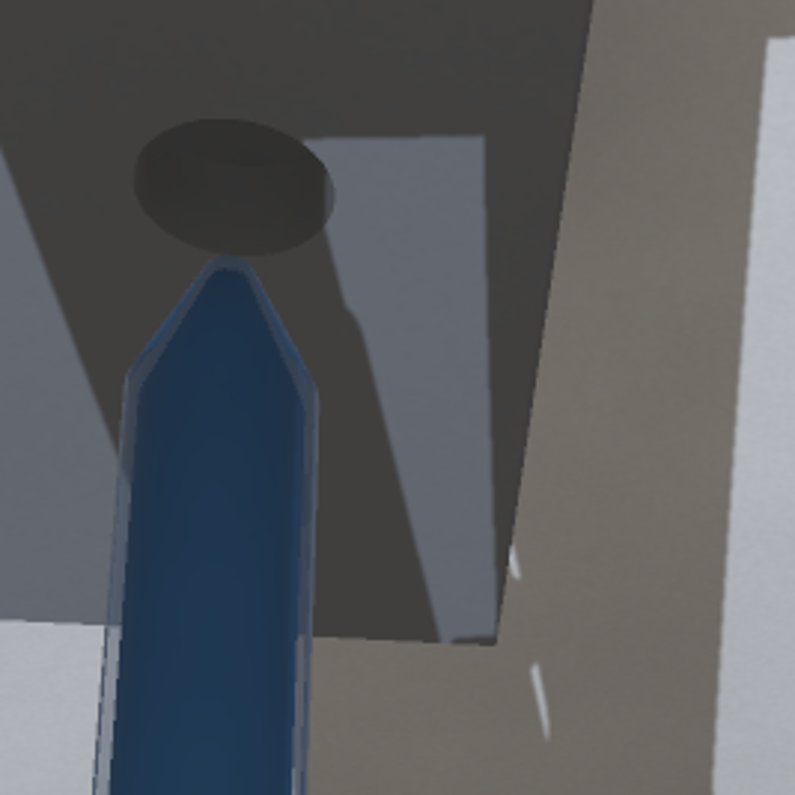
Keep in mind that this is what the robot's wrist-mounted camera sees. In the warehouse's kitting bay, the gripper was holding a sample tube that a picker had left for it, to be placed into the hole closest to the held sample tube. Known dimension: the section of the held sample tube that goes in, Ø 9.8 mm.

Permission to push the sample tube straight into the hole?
Yes. It's lined up and straight, so slide it straight in.
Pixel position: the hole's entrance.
(234, 189)
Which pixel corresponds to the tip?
(229, 270)
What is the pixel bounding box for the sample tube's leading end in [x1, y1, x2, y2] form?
[206, 255, 253, 286]
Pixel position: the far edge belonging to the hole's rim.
(231, 255)
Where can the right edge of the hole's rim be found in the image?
(334, 201)
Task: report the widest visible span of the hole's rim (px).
204
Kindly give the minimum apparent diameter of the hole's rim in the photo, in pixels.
135
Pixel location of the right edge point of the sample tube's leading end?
(253, 273)
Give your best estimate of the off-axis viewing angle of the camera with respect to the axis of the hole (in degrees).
46
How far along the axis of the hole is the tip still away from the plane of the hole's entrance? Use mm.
6 mm
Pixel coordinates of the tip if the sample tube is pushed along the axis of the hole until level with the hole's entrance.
(234, 186)
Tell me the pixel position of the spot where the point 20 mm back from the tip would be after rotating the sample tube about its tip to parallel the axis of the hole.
(213, 570)
